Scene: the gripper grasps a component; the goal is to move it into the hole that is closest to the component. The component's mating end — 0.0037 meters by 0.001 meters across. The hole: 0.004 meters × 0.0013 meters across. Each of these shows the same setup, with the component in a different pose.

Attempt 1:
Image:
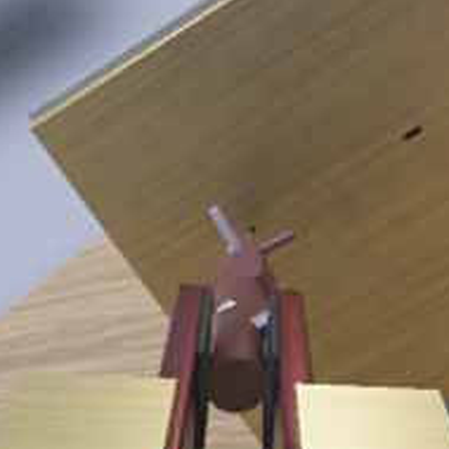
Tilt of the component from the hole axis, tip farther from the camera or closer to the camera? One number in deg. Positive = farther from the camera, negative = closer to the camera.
0
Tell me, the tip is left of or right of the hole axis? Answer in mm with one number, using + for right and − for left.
-0.6
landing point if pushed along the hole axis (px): (243, 229)
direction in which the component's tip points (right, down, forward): [-0.09, -0.39, 0.92]
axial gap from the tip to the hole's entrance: 4.8 mm

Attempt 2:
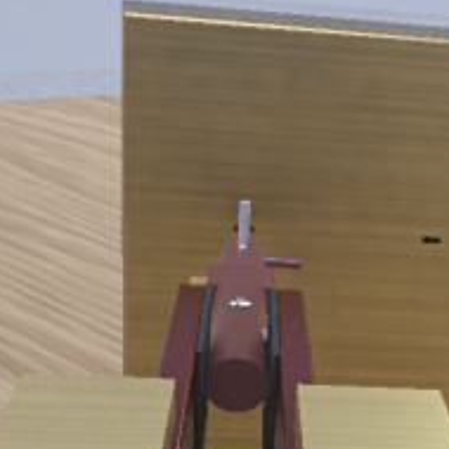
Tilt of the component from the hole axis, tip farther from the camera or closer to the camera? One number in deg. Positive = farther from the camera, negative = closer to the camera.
0
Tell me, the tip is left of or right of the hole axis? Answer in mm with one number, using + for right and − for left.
0.0
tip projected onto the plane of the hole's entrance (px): (243, 228)
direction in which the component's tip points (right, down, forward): [-0.09, -0.39, 0.92]
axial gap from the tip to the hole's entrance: 5.2 mm

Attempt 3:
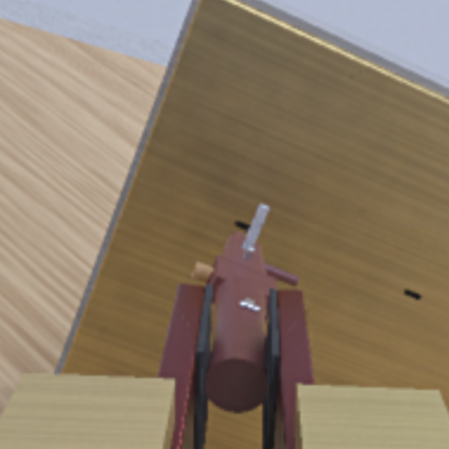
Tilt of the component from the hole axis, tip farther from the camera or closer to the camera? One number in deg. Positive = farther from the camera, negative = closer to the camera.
0
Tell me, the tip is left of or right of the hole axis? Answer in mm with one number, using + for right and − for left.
0.0
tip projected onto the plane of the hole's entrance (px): (244, 225)
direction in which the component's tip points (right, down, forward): [-0.09, -0.39, 0.92]
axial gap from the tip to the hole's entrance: 7.5 mm

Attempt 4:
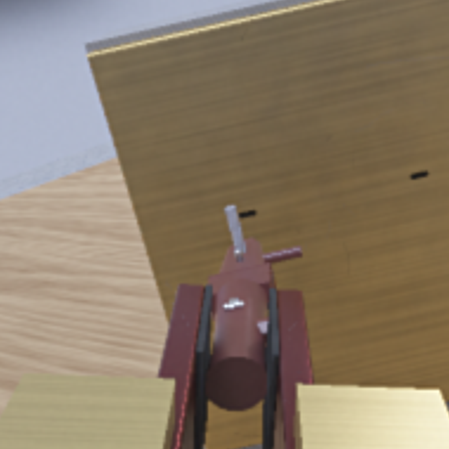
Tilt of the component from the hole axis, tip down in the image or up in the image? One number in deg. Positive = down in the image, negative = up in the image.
0
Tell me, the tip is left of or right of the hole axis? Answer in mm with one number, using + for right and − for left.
-0.1
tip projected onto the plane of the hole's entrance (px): (247, 213)
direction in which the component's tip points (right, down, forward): [-0.08, -0.38, 0.92]
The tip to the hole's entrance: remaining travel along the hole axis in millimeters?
Can't tell exactly from nearly end-on: probably 8 to 30 mm. A look from the side would help.

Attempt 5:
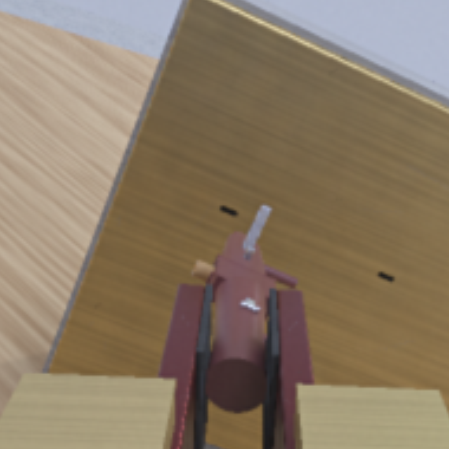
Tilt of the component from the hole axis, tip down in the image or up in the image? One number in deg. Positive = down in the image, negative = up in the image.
0
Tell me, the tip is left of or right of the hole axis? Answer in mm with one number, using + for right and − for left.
+3.4
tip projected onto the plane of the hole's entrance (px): (244, 205)
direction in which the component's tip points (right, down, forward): [-0.09, -0.39, 0.92]
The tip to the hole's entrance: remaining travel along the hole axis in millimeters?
Can't tell exactly from nearly end-on: probably 9 to 31 mm. A look from the side would help.
